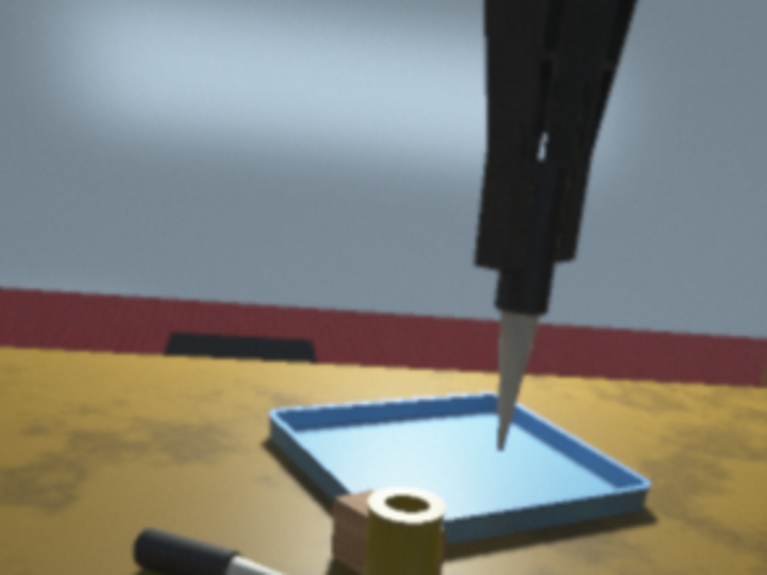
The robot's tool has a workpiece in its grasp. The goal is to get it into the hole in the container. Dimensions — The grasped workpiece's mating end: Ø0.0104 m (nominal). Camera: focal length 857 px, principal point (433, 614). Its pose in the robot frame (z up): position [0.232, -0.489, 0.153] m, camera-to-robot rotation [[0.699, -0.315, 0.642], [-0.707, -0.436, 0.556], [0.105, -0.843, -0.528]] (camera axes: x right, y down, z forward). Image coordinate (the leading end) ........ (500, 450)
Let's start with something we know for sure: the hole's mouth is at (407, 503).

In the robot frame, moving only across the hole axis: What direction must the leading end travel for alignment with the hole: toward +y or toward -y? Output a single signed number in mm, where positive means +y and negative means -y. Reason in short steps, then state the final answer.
Move to the right ≈ -22.1 mm, along [0.65, -0.76, 0.00]
Move further from the camera ≈ -35.9 mm, along [0.76, 0.65, 0.00]
y: -22.1 × -0.76 + -35.9 × 0.65 = -6.5 mm
Answer: -6.5

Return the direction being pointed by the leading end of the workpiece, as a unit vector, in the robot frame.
[-0.11, -0.10, -0.99]

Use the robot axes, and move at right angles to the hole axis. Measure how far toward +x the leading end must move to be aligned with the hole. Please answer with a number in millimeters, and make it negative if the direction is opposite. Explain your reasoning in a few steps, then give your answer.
Move to the right ≈ -22.1 mm, along [0.65, -0.76, 0.00]
Move further from the camera ≈ -35.9 mm, along [0.76, 0.65, 0.00]
x: -22.1 × 0.65 + -35.9 × 0.76 = -41.6 mm
Answer: -41.6

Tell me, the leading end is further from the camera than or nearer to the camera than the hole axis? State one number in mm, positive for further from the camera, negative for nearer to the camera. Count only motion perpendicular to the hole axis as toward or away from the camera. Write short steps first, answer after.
Leading end at (500, 450), hole at (407, 503)
Gap along the axis ≈ 3.0 mm
Pushed straight in, it lands at (498, 460)
Its miss has a component of 54.1 px further from the camera
Scale that way ≈ 1.5 px/mm
Offset = 54.1 / 1.5 = 36.1 mm
Answer: 36.1

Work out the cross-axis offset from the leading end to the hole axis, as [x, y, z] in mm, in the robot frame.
[-41.7, -6.5, 0.0]

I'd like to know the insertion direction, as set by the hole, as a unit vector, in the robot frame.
[0.00, 0.00, -1.00]

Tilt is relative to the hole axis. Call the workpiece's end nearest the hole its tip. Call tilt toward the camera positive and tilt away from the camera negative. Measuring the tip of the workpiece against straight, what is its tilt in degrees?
+8°
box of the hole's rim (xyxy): [383, 493, 431, 514]
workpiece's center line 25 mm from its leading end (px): (513, 357)
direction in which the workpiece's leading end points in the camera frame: [-0.11, 0.91, 0.40]
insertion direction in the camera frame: [-0.11, 0.84, 0.53]
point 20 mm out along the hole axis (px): (415, 425)
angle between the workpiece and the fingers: 8°
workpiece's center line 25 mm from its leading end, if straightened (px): (514, 360)
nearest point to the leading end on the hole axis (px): (408, 492)
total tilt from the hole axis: 8°
